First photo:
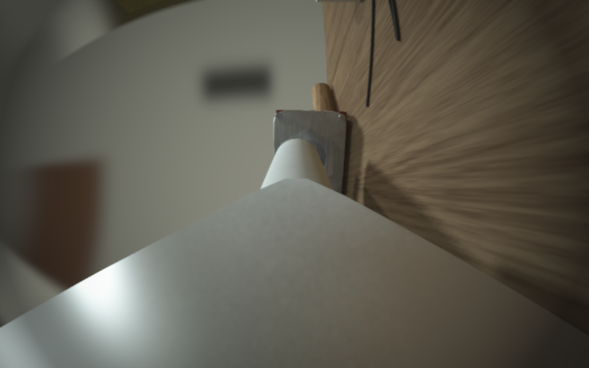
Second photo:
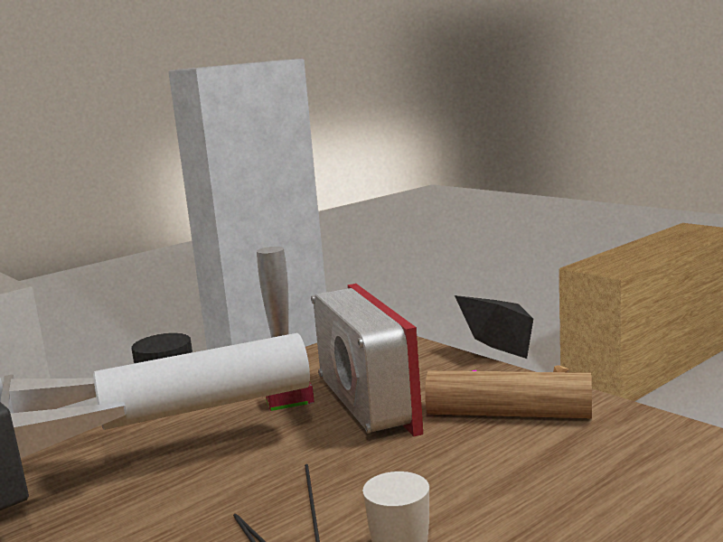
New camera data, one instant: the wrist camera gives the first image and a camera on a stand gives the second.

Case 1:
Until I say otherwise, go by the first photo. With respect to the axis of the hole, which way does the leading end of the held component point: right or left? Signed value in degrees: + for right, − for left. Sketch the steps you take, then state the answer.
Leading end at (296,160)
30 mm back along its center line: (296,170)
If it were straight, that would be at (296,170)
The difference has a component of 0.0 px left
At about 1.36 px/mm, that's 0.0 / 1.36 = 0.0 mm
Its back end leans asin(0.0 / 30) = 0° that way
So: 0

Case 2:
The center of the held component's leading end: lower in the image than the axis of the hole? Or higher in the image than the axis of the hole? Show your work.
Leading end at (296,160), hole at (307,159)
Gap along the axis ≈ 31.1 mm
Pushed straight in, it lands at (296,153)
Its miss has a component of 6.2 px up in the image
Scale that way ≈ 0.97 px/mm
Offset = 6.2 / 0.97 = 6.4 mm
So: Higher

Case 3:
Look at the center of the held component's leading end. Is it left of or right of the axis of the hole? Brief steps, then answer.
Leading end at (296,160), hole at (307,159)
Gap along the axis ≈ 31.1 mm
Pushed straight in, it lands at (296,153)
Its miss has a component of 10.5 px left
Scale that way ≈ 1.0 px/mm
Offset = 10.5 / 1.0 = 10.5 mm
So: Left
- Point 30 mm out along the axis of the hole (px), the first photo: (308,167)
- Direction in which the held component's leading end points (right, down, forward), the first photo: [0.01, -0.35, 0.94]
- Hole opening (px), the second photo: (342,362)
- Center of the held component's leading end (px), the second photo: (301,360)
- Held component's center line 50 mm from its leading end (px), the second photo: (231,374)
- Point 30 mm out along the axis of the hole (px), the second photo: (302,371)
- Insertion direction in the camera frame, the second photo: [0.94, -0.16, 0.30]
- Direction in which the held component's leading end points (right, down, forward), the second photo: [0.94, -0.16, 0.30]
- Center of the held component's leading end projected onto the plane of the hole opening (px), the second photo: (344,351)
